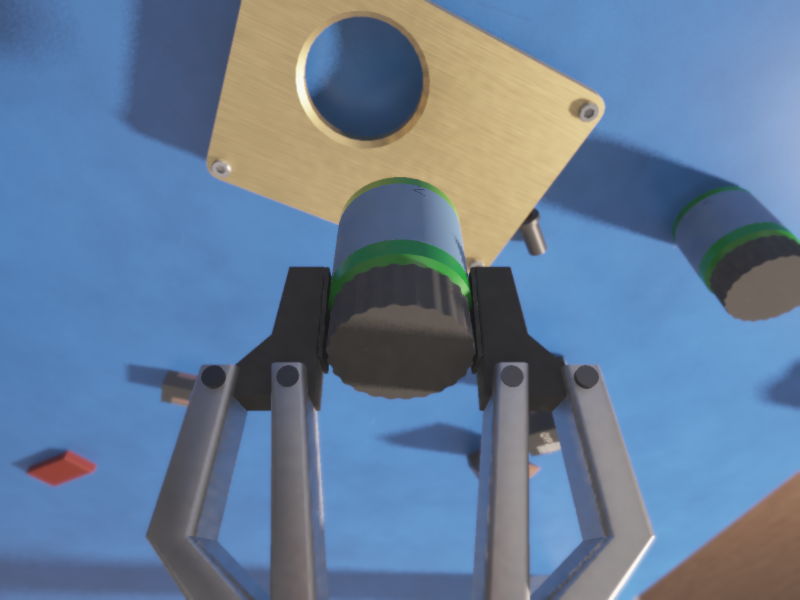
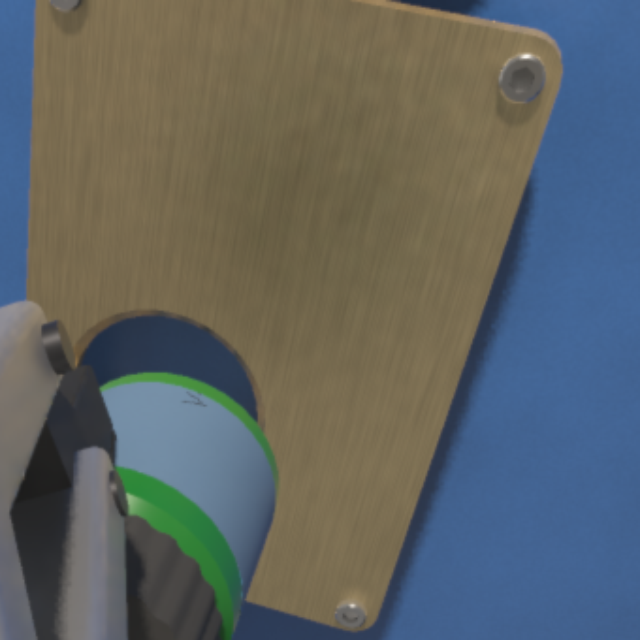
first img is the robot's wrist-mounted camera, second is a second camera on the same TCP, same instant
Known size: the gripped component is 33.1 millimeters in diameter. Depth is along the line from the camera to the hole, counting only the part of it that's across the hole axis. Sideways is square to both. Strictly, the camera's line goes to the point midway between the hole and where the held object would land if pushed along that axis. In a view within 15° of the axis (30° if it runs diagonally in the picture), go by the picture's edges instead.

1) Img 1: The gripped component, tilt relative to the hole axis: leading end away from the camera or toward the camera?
toward

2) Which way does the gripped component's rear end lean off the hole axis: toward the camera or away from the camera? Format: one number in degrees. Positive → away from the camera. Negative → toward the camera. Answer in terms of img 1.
2

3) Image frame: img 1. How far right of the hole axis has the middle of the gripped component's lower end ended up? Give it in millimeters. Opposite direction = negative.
13.3

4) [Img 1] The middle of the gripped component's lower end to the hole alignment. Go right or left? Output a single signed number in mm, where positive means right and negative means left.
-13.3

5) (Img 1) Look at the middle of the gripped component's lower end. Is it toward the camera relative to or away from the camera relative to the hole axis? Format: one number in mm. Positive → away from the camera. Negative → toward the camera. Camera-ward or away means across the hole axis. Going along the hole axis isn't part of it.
20.4

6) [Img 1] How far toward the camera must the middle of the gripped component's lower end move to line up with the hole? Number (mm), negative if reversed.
20.4
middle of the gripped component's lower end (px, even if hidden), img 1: (399, 225)
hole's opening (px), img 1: (363, 85)
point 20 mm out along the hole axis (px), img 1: (359, 110)
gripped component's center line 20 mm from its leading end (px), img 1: (399, 273)
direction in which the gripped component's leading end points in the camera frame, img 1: [-0.01, -0.70, 0.71]
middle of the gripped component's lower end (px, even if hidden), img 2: (171, 470)
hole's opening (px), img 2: (160, 412)
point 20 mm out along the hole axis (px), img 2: (127, 462)
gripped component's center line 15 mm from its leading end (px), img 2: (142, 524)
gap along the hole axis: 47.6 mm
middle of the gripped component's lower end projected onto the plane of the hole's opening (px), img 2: (247, 340)
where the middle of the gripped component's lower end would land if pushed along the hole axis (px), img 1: (399, 149)

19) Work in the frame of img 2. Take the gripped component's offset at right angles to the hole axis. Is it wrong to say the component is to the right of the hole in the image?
No
